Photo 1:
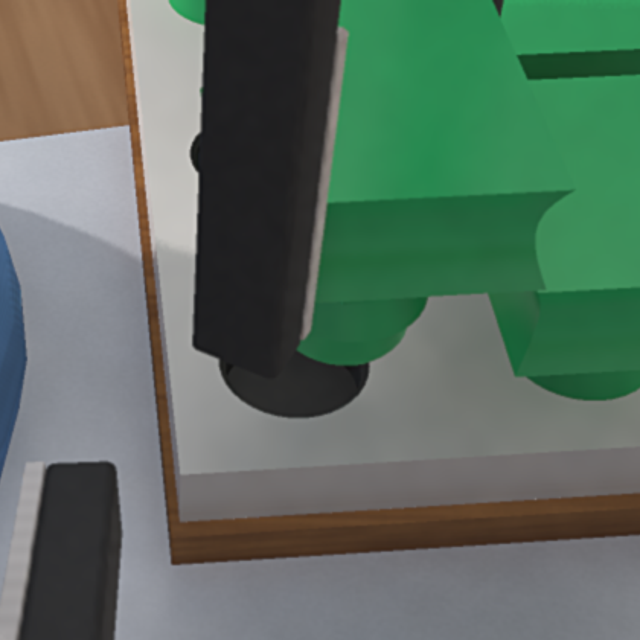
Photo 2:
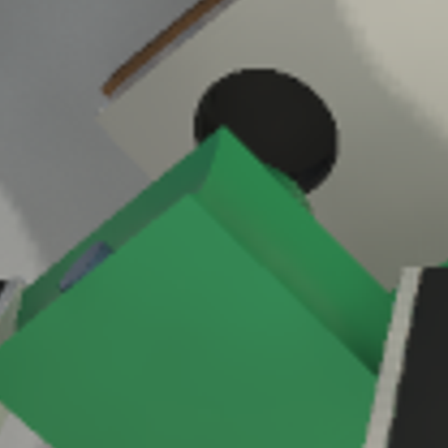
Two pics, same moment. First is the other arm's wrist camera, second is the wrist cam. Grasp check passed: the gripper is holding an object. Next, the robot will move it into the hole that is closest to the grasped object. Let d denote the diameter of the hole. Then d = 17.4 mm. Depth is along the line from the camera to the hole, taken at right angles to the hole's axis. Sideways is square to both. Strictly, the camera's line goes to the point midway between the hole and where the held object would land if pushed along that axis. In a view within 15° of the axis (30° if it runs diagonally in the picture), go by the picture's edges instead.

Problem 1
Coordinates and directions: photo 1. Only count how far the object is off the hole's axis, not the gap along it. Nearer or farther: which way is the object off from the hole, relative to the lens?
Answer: Nearer

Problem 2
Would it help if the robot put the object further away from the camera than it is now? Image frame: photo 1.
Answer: Yes

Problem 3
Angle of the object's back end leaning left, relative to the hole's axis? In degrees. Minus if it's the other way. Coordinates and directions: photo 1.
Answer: -1
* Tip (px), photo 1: (340, 319)
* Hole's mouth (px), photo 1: (293, 361)
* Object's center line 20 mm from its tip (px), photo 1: (359, 189)
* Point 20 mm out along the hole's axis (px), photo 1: (305, 243)
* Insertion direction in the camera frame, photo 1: [0.00, 0.66, 0.75]
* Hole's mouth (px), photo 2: (265, 136)
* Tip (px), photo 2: (252, 215)
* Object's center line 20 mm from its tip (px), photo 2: (212, 312)
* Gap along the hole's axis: 10.3 mm
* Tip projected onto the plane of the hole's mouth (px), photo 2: (271, 174)
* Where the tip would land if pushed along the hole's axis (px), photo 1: (333, 377)

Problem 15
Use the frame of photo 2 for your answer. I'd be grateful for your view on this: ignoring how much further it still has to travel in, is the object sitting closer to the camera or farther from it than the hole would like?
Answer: farther

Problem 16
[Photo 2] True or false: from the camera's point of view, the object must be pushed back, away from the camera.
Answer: False
